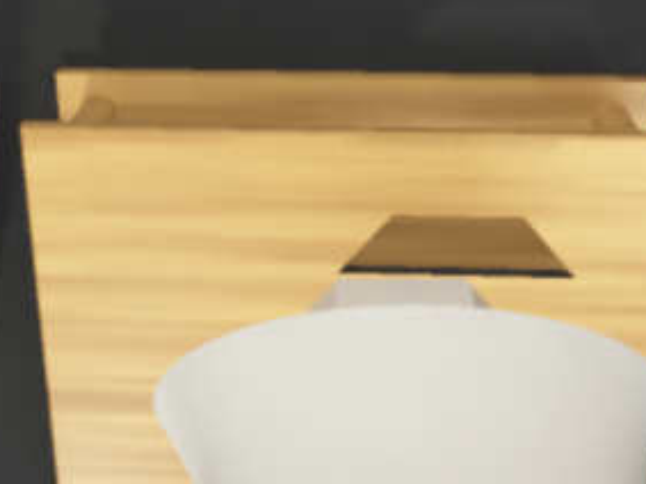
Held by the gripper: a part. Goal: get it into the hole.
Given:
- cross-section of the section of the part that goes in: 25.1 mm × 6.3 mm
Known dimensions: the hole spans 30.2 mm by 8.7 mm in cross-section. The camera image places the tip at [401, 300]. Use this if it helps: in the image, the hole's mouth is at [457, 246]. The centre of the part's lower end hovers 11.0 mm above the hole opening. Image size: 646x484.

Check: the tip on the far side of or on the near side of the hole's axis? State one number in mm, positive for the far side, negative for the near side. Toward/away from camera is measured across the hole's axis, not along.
-1.2
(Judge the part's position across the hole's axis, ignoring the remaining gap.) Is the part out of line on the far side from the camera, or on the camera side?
On the camera side, 1.2 mm.
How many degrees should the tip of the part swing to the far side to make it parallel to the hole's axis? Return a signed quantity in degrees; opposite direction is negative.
+2
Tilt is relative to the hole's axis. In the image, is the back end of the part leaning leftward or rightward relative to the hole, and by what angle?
Rightward, 2°
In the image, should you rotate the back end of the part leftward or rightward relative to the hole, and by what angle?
Leftward, 2°
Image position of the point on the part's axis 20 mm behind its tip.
[416, 442]
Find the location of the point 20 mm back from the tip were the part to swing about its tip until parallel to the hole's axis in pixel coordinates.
[409, 436]
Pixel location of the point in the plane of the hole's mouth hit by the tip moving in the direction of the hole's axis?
[398, 243]
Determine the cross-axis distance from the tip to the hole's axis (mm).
7.3 mm
